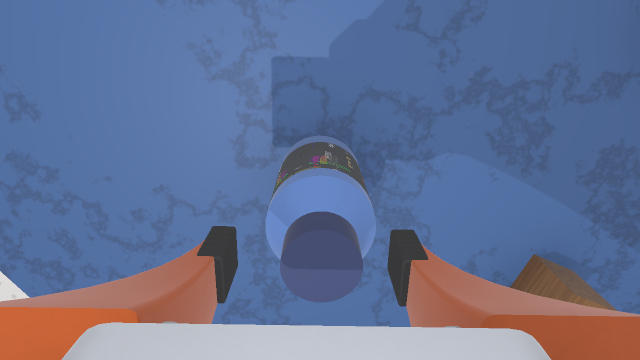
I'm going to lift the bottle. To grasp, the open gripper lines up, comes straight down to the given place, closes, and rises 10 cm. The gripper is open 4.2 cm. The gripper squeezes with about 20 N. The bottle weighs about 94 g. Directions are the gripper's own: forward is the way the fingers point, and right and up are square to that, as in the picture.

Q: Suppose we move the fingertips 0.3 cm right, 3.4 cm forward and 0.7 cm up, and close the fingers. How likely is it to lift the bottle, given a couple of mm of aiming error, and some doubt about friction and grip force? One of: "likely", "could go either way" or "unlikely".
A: unlikely

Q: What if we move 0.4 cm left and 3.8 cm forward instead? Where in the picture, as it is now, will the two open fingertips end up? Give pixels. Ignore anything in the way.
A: (245, 196) and (359, 198)

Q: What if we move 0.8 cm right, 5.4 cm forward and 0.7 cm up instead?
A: (282, 166) and (387, 168)

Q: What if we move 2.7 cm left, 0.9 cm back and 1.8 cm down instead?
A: (132, 323) and (289, 325)

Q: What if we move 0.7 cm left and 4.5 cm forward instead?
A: (242, 189) and (351, 191)
